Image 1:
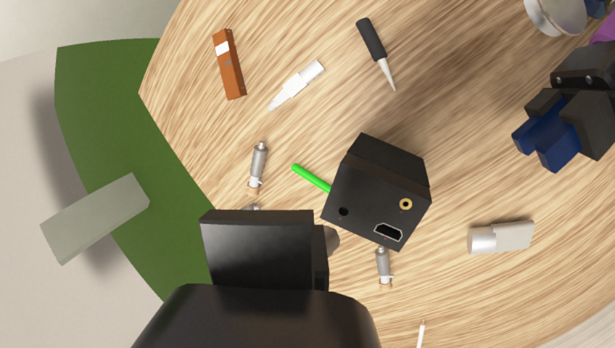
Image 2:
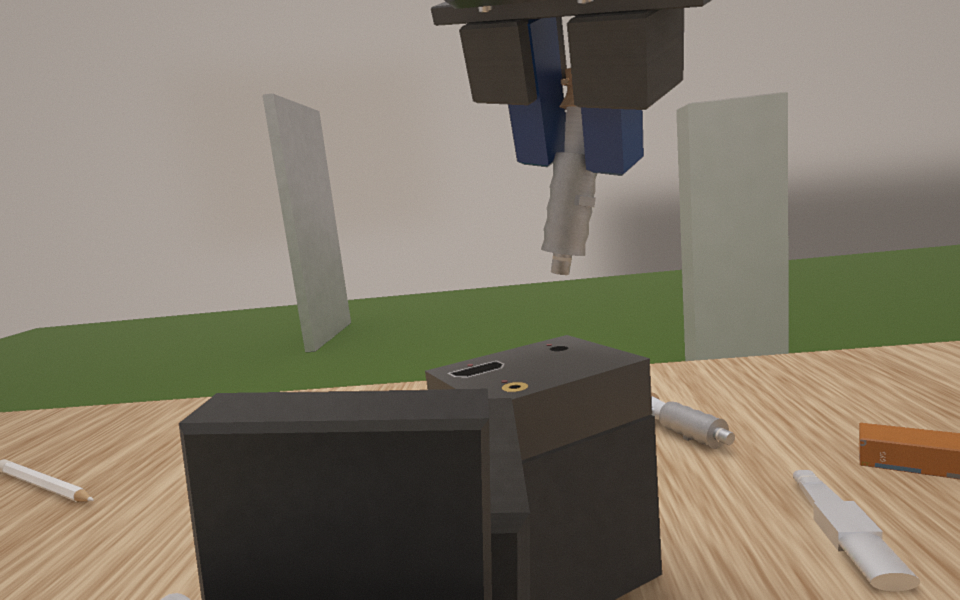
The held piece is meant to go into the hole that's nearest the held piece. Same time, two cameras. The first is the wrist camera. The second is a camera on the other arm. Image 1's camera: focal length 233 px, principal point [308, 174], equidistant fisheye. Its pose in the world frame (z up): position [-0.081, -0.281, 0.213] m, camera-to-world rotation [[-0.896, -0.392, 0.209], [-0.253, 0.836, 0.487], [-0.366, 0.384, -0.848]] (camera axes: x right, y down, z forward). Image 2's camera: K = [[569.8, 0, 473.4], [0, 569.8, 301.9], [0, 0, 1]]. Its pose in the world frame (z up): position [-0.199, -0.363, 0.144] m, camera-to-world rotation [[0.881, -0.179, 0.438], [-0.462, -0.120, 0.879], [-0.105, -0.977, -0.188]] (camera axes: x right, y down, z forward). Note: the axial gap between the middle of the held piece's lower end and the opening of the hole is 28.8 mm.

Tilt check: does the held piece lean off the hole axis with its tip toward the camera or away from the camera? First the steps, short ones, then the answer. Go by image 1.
Tip at [332, 232]
10 mm back along its center line: [324, 240]
If it were straight, that would be at [326, 243]
The difference has a component of 1.5 px toward the camera
At about 1.36 px/mm, that's 1.5 / 1.36 = 1.1 mm
Its back end leans asin(1.1 / 10) = 6° that way, so its tip points away from the camera
Answer: Away

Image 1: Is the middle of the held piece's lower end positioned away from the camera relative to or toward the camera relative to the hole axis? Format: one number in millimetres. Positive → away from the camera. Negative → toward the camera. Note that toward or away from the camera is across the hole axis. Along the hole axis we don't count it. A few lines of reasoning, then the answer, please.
Image 1: tip at [332, 232], hole at [343, 211]
Image 2: tip at [559, 273], hole at [559, 348]
Let g be the gap along the axis, d the offset away from image 1's camera, and s the offset to the right in image 1
s ≈ -0.6 mm
In image 1 it looks 13.6 mm out along the axis: 0.57 g + 0.82 d = 13.6
In image 2 it looks 27.0 mm out along the axis: 0.96 g + 0.23 d - 0.16 s = 27.0
Solving: g = 28.9 mm, d = -3.5 mm
Answer: -3.5

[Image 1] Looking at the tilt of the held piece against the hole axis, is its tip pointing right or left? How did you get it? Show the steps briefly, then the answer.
Tip at [332, 232]
10 mm back along its center line: [324, 240]
If it were straight, that would be at [326, 243]
The difference has a component of 3.6 px left
At about 1.87 px/mm, that's 3.6 / 1.87 = 1.9 mm
Its back end leans asin(1.9 / 10) = 11° that way, so its tip points right
Answer: Right
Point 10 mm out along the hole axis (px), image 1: [339, 219]
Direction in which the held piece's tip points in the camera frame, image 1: [0.50, -0.21, 0.84]
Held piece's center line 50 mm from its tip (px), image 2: [581, 130]
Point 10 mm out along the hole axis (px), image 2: [556, 322]
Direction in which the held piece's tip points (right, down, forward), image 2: [-0.12, 0.97, 0.20]
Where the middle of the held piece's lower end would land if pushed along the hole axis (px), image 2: [565, 350]
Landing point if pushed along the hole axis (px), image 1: [344, 207]
